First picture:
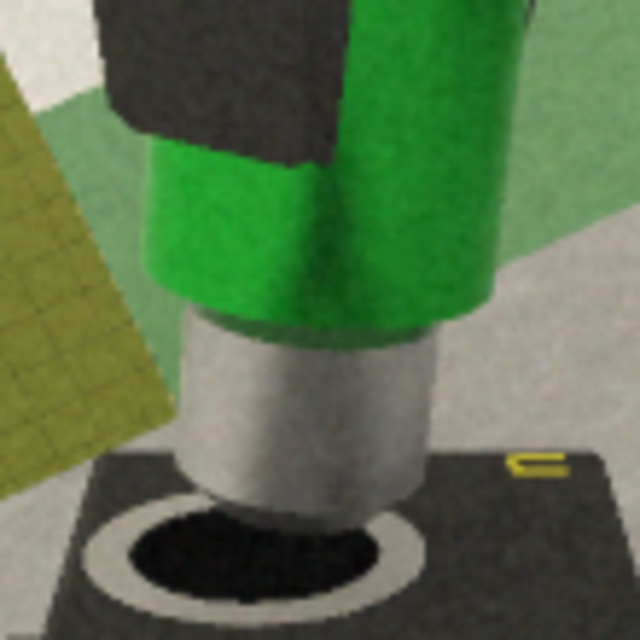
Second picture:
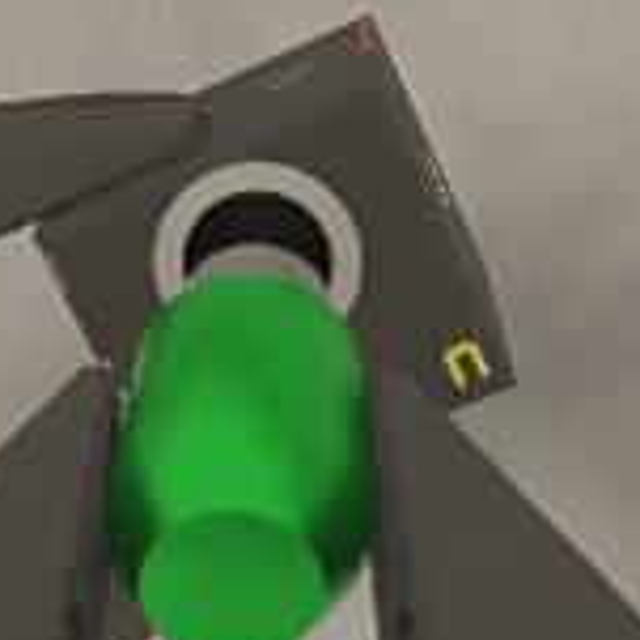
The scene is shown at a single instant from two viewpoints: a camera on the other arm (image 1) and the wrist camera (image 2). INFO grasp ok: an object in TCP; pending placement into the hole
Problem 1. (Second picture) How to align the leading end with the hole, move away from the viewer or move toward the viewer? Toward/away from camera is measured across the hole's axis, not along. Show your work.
The second picture: leading end at [256, 305], hole at [257, 263]
The first picture: leading end at [297, 496], hole at [254, 551]
Let g be the gap along the axis, d the offset away from the second picture's camera, and s the offset to the right in the second picture
s ≈ 0.4 mm
In the second picture it looks 4.0 mm out along the axis: 0.33 g + 0.94 d = 4.0
In the first picture it looks 3.2 mm out along the axis: 0.92 g - 0.23 d + 0.32 s = 3.2
Solving: g = 4.0 mm, d = 2.8 mm
Answer: Toward
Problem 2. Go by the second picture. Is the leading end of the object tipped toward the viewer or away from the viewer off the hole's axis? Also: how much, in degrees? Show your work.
If it were straight, the object would be seen about 21° from end-on
It's seen about 26° from end-on
Its back end leans 26 - 21 = 5° away from the viewer, so its leading end points toward the viewer
Answer: 5° toward
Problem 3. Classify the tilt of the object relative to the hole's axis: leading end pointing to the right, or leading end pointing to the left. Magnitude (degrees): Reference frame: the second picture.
1° left
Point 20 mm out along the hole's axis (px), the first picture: [249, 225]
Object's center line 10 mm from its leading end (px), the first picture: [311, 335]
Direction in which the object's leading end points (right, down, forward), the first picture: [-0.09, 0.93, 0.37]
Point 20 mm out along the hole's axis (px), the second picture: [246, 339]
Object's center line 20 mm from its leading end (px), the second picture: [247, 410]
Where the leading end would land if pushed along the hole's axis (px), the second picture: [258, 290]
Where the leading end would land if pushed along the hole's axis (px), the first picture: [297, 559]
